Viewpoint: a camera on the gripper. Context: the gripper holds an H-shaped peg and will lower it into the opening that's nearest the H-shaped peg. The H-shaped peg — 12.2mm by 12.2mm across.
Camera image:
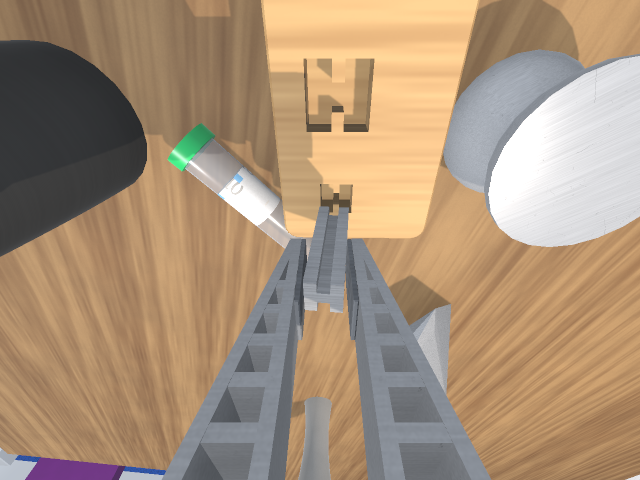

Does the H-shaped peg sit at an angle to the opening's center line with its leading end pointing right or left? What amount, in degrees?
4° right
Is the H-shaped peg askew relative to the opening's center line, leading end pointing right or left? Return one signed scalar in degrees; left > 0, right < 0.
-4
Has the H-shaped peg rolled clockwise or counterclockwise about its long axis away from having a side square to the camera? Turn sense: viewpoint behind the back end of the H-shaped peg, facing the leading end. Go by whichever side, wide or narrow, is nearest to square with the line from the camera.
Counterclockwise
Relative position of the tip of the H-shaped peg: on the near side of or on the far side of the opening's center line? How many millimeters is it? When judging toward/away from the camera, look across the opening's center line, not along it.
6.5 mm to the far side
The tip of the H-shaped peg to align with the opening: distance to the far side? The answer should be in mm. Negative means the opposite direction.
-6.5
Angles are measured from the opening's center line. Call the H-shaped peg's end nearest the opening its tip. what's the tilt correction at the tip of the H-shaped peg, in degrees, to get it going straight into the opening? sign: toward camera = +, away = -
-2°
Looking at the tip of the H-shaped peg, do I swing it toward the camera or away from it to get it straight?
Away
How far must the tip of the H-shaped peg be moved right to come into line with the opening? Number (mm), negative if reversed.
+1.0
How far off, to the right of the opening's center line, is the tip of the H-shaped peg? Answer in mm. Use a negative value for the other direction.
-1.0
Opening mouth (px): x=336, y=198
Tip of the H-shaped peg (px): x=333, y=219
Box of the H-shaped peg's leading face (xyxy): [319, 206, 348, 231]
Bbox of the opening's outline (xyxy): [320, 184, 352, 212]
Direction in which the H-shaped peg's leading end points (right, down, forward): [0.09, -0.59, 0.80]
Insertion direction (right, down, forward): [0.02, -0.57, 0.82]
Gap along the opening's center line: 6.4 mm
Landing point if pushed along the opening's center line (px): x=334, y=211
